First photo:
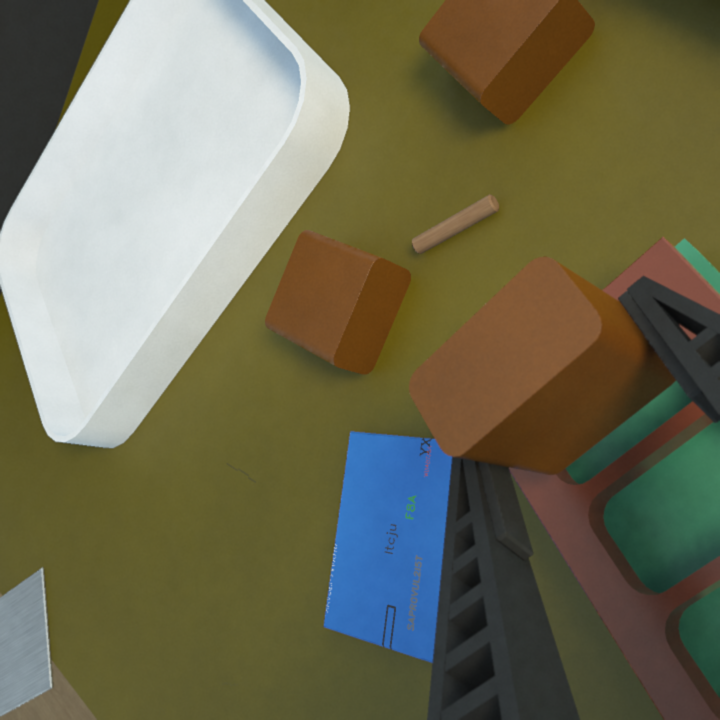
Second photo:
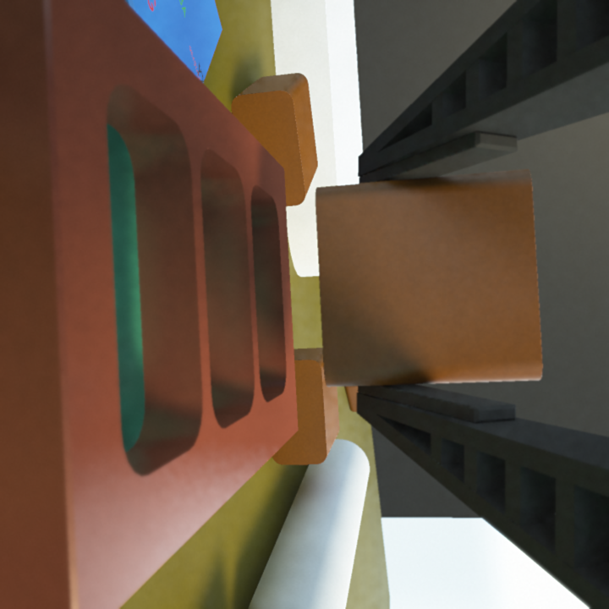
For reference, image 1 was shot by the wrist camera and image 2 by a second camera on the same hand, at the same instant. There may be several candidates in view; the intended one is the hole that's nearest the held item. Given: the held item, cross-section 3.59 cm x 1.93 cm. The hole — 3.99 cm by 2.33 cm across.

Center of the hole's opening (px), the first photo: [609, 397]
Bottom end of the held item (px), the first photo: [587, 393]
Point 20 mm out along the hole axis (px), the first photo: [568, 381]
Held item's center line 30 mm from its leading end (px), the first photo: [514, 365]
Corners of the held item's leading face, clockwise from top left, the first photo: [501, 411], [628, 302], [688, 372], [547, 482]
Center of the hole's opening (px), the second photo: [270, 294]
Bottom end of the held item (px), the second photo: [326, 287]
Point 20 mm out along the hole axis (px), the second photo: [374, 287]
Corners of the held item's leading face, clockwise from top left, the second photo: [314, 183], [328, 201], [338, 378], [324, 389]
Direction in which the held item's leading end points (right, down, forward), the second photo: [-0.98, 0.05, 0.17]
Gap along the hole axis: 11 mm
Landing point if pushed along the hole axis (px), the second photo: [269, 291]
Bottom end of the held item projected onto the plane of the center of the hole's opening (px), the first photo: [609, 401]
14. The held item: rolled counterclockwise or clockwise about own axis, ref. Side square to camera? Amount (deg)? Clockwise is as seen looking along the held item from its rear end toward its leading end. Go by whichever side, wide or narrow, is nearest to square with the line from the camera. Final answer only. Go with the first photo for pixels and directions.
Clockwise, 30°
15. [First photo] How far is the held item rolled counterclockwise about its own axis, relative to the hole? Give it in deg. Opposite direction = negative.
0
